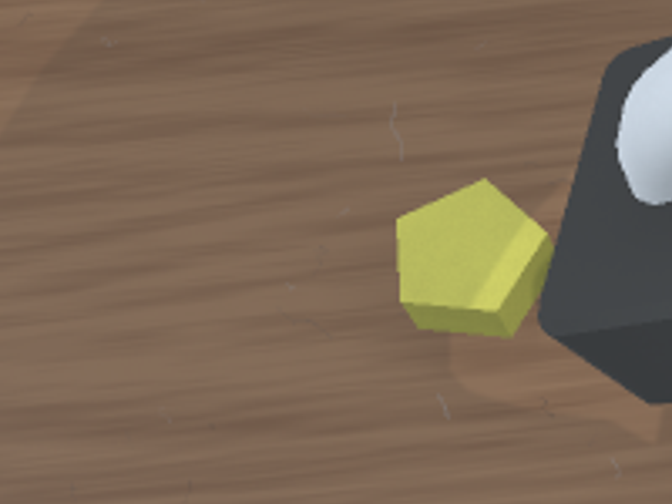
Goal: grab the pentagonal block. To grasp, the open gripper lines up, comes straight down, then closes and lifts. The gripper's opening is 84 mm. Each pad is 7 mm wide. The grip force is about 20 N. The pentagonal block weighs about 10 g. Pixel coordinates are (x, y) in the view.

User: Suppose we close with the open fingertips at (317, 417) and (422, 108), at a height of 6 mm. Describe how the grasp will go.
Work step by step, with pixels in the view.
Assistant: Way in: clear.
Between the pads: nothing. They close 3 mm to the side of it.
Answer: The fingers miss it, and close on air.
